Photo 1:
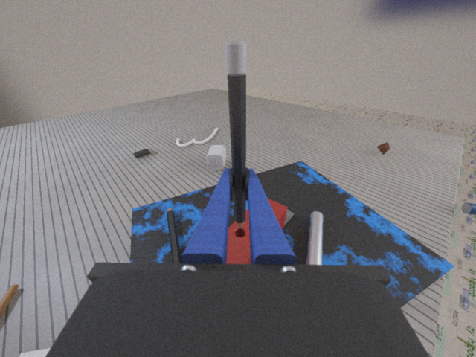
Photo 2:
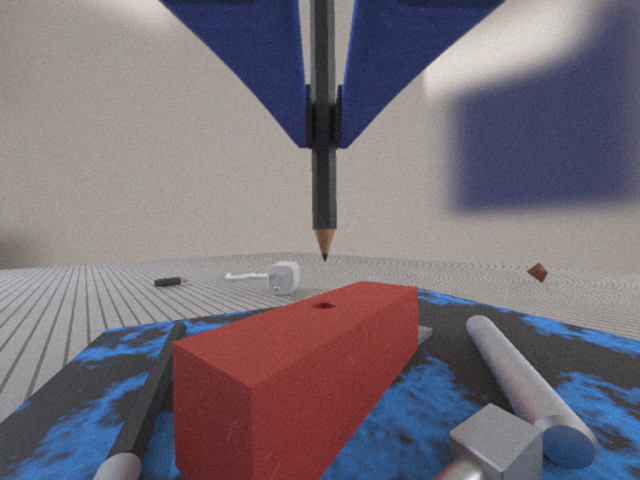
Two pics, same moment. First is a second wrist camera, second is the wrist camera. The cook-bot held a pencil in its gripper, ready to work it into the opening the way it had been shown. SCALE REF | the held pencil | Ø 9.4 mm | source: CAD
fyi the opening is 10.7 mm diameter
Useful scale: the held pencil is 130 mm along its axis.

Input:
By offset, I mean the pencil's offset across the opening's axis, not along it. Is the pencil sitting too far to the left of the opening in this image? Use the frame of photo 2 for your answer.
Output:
No

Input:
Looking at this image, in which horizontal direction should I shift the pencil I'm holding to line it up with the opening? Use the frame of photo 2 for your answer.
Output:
To the left.

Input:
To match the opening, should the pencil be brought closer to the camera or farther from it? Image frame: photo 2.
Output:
Farther

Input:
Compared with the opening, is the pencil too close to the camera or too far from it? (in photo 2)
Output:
Too close
